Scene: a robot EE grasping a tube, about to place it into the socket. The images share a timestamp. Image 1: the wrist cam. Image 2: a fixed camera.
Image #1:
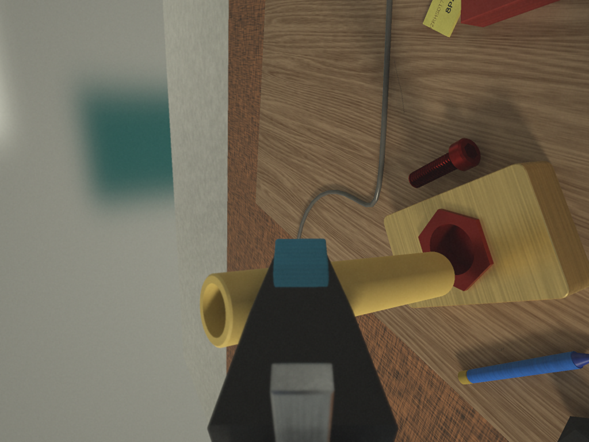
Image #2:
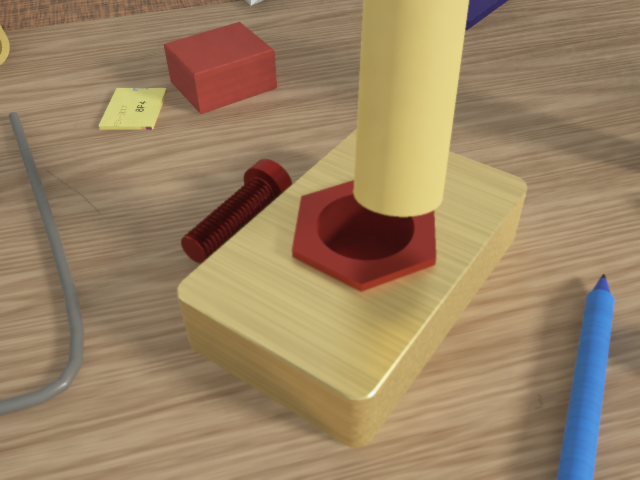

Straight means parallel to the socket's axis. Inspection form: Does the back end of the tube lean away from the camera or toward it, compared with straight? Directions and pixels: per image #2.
The back end leans 12° away from the camera.
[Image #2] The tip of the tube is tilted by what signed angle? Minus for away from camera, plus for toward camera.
+12°
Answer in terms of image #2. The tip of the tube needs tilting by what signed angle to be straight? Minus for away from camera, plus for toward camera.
-12°
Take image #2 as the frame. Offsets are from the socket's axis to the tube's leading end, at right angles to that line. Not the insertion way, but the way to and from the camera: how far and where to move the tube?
6.0 mm farther from the camera
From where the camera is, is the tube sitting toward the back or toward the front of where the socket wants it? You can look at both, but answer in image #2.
front
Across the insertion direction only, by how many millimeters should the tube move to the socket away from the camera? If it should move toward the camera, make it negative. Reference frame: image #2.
+6.0 mm
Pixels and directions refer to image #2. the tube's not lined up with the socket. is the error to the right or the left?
to the right
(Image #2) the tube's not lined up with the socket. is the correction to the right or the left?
to the left
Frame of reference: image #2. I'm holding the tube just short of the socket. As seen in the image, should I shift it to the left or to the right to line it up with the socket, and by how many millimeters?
To the left, 9.1 mm
